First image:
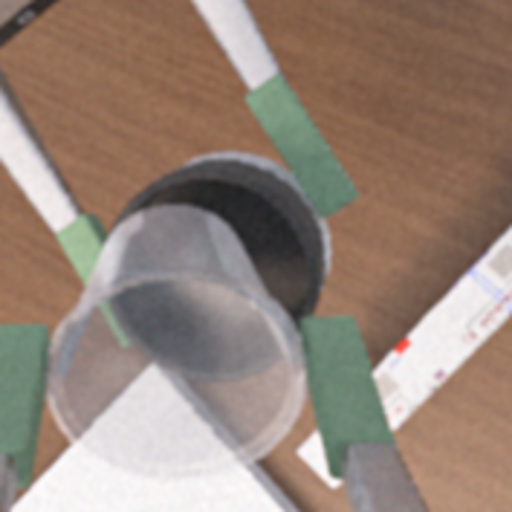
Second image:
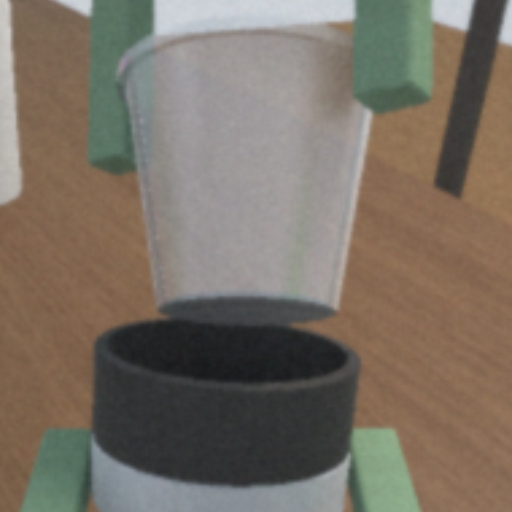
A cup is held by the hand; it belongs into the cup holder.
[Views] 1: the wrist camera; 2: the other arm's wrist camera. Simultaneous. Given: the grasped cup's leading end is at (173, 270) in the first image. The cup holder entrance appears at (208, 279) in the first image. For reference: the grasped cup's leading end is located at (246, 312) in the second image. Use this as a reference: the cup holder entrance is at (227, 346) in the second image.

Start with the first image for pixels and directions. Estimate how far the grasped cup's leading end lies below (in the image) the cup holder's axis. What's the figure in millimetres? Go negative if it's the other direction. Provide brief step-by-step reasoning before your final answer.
Leading end at (173, 270), cup holder at (208, 279)
Gap along the axis ≈ 7.6 mm
Pushed straight in, it lands at (181, 261)
Its miss has a component of 15.6 px up in the image
Scale that way ≈ 4.62 px/mm
Offset = 15.6 / 4.62 = 3.4 mm
=> -3.4

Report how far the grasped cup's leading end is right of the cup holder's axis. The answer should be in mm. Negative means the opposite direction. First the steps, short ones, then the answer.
Leading end at (173, 270), cup holder at (208, 279)
Gap along the axis ≈ 7.6 mm
Pushed straight in, it lands at (181, 261)
Its miss has a component of 26.4 px left
Scale that way ≈ 4.65 px/mm
Offset = 26.4 / 4.65 = 5.7 mm
=> -5.7

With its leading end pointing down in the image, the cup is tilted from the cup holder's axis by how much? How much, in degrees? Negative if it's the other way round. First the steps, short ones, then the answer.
Leading end at (173, 270)
30 mm back along its center line: (175, 356)
If it were straight, that would be at (131, 311)
The difference has a component of 45.4 px down in the image
At about 5.48 px/mm, that's 45.4 / 5.48 = 8.3 mm
Its back end leans asin(8.3 / 30) = 16° that way, so its leading end points up in the image
=> -16

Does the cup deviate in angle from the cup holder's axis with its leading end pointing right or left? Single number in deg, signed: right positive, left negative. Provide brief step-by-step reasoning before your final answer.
Leading end at (173, 270)
30 mm back along its center line: (175, 356)
If it were straight, that would be at (131, 311)
The difference has a component of 41.4 px right
At about 5.58 px/mm, that's 41.4 / 5.58 = 7.4 mm
Its back end leans asin(7.4 / 30) = 14° that way, so its leading end points left
=> -14
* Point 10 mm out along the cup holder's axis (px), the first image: (197, 291)
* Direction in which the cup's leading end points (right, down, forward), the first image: [-0.02, -0.53, 0.85]
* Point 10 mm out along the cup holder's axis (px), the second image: (231, 290)
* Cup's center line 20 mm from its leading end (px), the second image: (248, 191)
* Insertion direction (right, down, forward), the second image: [-0.06, 0.94, 0.35]
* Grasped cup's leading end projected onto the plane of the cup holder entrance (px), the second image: (243, 357)

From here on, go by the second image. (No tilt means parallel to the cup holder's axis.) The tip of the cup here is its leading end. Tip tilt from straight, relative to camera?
22° toward the camera.
